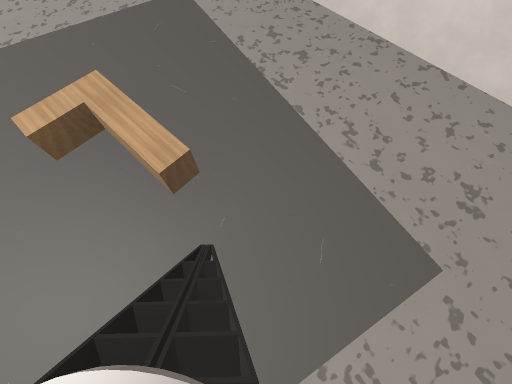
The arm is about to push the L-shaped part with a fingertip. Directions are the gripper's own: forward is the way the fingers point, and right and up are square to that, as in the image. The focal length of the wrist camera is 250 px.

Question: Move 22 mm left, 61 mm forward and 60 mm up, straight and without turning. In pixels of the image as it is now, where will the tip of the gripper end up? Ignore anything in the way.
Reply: [185, 134]

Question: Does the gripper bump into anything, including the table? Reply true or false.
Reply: true

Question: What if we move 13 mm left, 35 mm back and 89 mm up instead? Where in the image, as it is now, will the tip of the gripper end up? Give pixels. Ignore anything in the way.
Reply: [126, 75]

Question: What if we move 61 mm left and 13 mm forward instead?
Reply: [115, 240]

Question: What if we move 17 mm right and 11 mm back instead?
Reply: [234, 259]
